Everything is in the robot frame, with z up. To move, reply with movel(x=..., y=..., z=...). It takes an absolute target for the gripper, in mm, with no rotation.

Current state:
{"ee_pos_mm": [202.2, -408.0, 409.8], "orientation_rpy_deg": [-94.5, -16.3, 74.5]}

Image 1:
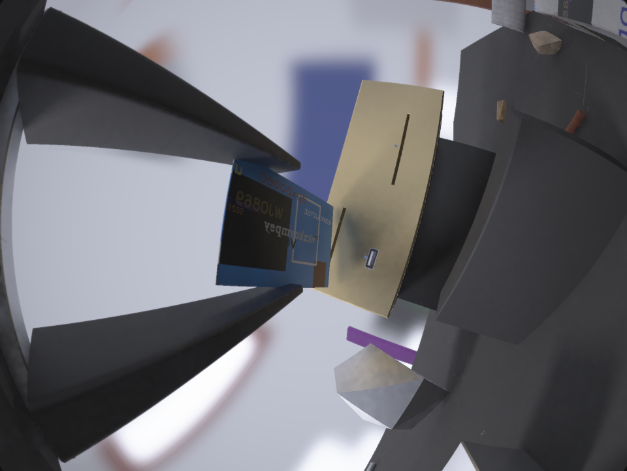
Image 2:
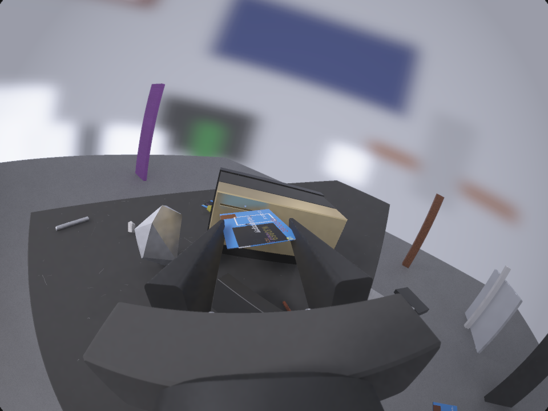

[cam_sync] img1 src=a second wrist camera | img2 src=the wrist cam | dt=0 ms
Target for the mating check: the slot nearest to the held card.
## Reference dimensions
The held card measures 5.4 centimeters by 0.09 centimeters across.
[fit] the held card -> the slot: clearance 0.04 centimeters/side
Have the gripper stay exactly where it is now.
movel(x=202.2, y=-408.0, z=409.8)
